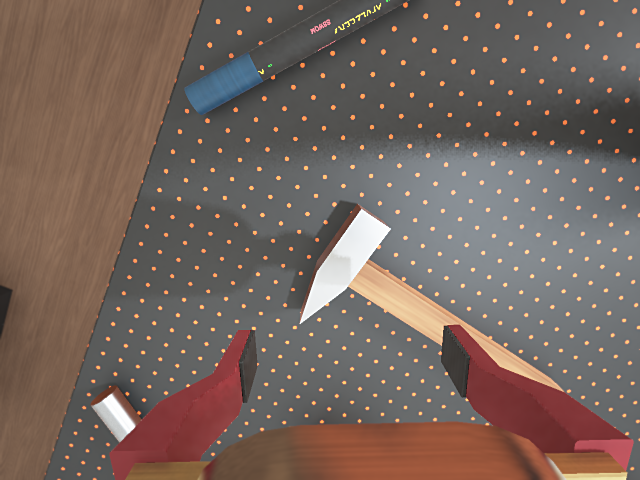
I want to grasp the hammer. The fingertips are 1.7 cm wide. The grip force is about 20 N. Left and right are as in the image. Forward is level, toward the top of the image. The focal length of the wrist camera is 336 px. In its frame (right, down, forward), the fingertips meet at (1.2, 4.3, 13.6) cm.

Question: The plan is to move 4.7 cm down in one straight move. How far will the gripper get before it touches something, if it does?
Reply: All the way

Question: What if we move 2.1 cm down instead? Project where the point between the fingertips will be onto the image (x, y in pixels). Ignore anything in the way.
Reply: (345, 320)

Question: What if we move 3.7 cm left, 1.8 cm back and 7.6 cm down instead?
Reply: (279, 302)

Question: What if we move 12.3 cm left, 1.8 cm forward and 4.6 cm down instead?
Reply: (107, 266)

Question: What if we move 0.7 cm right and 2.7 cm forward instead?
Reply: (368, 282)

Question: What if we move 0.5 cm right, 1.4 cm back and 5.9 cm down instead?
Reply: (347, 309)

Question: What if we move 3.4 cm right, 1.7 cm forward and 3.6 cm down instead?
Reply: (411, 273)

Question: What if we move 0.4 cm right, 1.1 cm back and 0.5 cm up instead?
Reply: (358, 376)

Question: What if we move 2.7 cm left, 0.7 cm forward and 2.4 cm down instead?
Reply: (286, 303)
